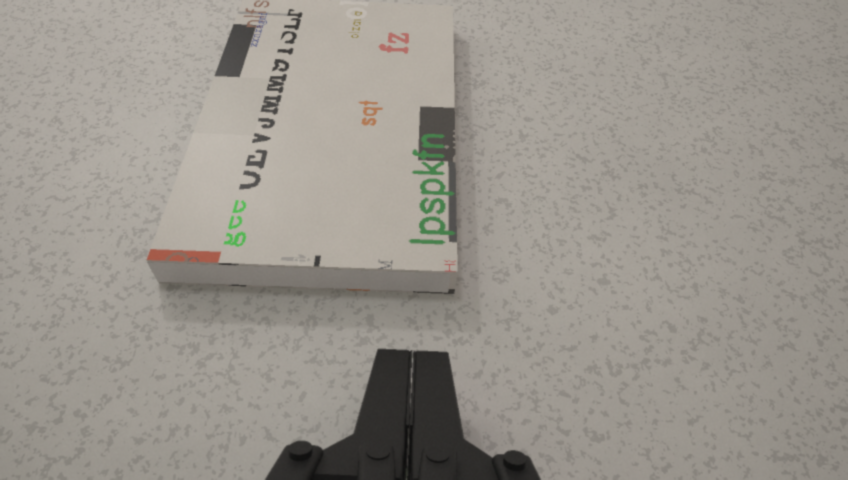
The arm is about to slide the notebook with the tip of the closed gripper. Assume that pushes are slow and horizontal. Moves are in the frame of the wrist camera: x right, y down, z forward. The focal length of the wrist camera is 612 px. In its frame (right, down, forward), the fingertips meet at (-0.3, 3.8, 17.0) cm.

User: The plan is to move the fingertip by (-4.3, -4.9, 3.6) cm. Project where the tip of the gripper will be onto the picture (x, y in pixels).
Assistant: (286, 208)

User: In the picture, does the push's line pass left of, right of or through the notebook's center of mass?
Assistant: Left of it

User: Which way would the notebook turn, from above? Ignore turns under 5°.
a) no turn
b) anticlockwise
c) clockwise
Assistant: c

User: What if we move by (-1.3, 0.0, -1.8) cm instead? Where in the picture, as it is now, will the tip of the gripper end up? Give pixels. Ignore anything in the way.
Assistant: (359, 393)
